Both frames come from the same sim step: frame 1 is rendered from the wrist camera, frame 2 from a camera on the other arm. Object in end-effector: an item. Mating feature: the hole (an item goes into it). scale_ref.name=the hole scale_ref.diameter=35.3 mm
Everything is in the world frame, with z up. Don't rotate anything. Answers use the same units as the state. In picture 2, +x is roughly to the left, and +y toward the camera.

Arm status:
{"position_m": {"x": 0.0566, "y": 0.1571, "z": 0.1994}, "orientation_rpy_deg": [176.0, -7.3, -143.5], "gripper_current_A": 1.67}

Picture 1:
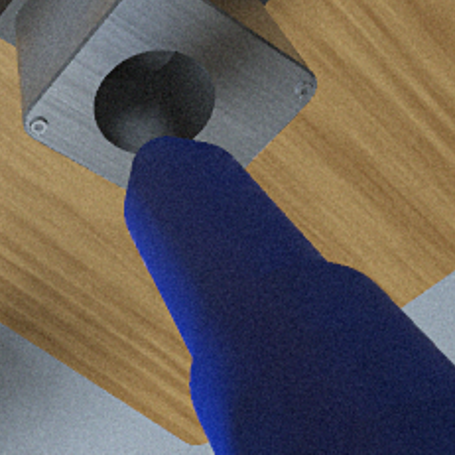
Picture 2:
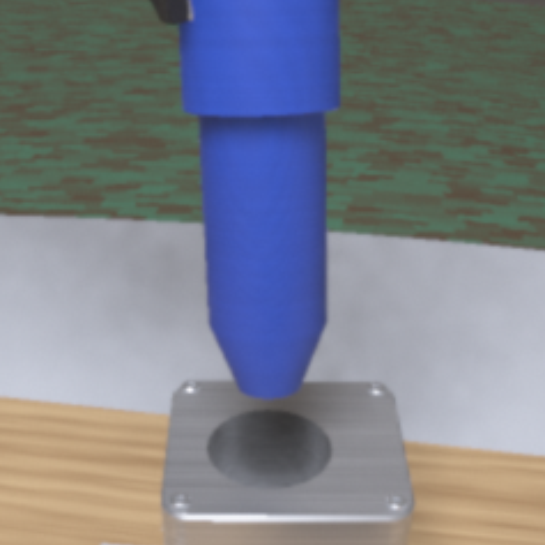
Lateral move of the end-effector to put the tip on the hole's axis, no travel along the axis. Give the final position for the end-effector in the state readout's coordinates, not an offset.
{"x": 0.0560, "y": 0.1531, "z": 0.1994}
